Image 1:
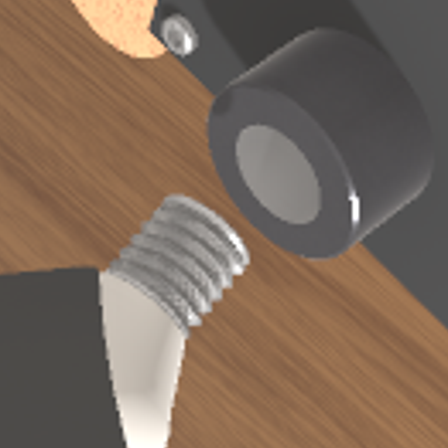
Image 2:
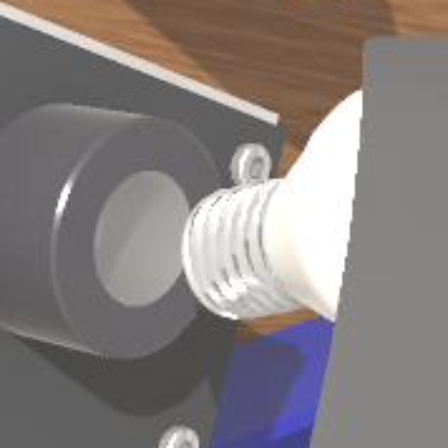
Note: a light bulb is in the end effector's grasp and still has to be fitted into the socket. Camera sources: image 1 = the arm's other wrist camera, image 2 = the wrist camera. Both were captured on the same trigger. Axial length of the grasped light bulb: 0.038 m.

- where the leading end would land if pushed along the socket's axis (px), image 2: (141, 237)
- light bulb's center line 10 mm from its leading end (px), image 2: (302, 241)
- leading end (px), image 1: (208, 229)
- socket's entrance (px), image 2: (144, 238)
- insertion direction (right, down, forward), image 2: [-0.77, -0.06, 0.64]
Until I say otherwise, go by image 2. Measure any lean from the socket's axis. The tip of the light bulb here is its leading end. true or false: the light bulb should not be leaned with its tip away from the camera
true
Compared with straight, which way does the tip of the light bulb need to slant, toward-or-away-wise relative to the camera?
Toward the camera
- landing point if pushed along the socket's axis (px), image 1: (279, 177)
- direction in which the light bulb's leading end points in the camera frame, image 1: [0.62, -0.76, 0.19]
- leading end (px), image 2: (229, 255)
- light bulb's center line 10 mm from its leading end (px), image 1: (152, 296)
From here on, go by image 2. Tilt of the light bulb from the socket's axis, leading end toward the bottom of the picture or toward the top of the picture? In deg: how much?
14 degrees down
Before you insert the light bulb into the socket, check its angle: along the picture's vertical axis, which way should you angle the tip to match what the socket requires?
Up
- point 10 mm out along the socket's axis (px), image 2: (220, 253)
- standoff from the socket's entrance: 11.3 mm
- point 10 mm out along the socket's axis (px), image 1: (214, 220)
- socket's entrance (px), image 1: (277, 175)
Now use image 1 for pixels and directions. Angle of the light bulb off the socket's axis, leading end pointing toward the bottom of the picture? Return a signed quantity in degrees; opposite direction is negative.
-14
